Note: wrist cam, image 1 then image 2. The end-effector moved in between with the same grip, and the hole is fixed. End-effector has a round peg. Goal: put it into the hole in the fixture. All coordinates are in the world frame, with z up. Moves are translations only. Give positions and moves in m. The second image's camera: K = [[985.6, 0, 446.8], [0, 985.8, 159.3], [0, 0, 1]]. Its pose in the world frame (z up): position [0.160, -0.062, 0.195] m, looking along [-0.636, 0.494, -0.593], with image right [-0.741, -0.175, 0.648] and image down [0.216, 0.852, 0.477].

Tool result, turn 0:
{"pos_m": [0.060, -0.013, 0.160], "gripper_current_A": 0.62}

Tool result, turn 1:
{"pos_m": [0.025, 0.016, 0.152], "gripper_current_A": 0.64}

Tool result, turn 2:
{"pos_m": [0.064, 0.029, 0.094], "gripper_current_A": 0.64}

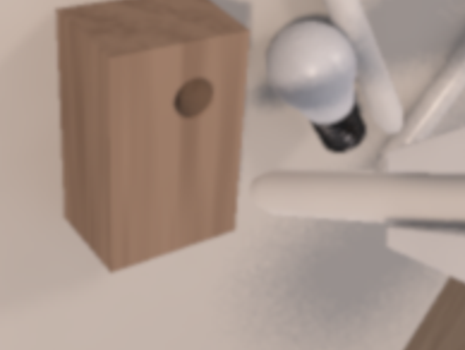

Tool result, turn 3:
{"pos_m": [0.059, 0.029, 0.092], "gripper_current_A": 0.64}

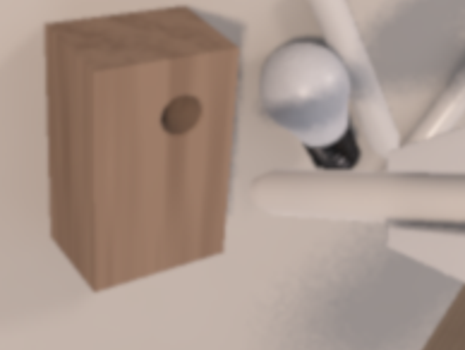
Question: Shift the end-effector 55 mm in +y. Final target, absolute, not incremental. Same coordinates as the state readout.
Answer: [0.059, 0.084, 0.092]
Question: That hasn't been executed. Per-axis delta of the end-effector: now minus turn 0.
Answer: [-0.001, 0.042, -0.068]
